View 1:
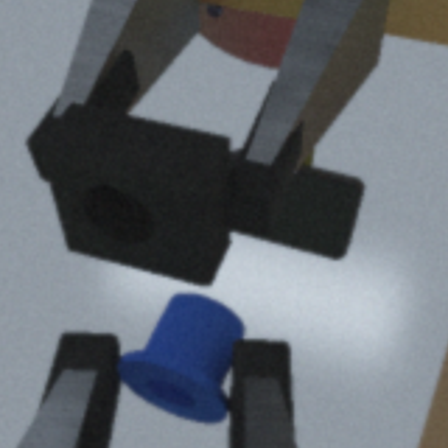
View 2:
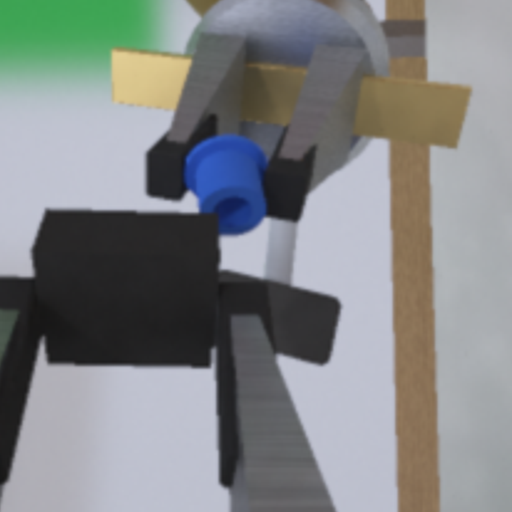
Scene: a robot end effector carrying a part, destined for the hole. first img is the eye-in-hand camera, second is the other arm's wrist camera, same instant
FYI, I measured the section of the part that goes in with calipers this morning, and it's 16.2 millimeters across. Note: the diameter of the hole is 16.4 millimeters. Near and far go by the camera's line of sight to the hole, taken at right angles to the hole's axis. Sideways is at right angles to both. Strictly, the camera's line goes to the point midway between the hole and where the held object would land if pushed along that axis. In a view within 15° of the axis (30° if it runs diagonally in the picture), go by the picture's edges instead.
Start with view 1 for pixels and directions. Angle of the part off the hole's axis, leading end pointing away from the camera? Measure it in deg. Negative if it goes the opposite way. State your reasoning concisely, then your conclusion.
If it were straight, the part would be seen about 58° from end-on
It's seen about 64° from end-on
Its back end leans 64 - 58 = 6° further from the camera, so its leading end points nearer to the camera
Final answer: -6
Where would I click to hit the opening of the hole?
(114, 220)
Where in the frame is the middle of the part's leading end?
(207, 317)
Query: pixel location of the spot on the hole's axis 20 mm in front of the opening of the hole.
(67, 293)
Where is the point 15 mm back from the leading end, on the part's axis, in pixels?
(175, 384)
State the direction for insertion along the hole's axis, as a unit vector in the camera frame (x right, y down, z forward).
[0.31, -0.69, 0.66]
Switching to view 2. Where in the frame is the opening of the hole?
(123, 264)
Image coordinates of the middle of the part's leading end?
(232, 212)
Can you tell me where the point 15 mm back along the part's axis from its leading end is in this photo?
(226, 173)
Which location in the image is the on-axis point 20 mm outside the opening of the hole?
(131, 212)
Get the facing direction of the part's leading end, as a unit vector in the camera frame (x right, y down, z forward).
[0.05, 0.64, -0.77]
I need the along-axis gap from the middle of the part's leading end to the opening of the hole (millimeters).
12.4 mm
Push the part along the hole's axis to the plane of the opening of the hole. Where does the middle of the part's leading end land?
(236, 245)
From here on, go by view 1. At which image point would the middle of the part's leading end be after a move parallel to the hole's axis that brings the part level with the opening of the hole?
(228, 270)
